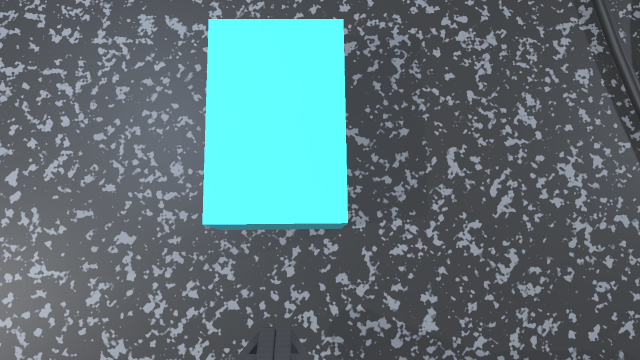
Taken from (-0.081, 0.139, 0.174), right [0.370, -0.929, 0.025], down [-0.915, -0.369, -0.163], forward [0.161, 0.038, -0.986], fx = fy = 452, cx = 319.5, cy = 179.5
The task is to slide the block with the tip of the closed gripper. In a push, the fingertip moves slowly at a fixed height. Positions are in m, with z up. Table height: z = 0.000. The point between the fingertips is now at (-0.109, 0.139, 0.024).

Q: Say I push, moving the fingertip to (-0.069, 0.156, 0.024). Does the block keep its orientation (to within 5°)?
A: Yes

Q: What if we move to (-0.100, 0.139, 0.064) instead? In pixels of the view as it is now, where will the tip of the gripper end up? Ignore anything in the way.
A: (280, 329)
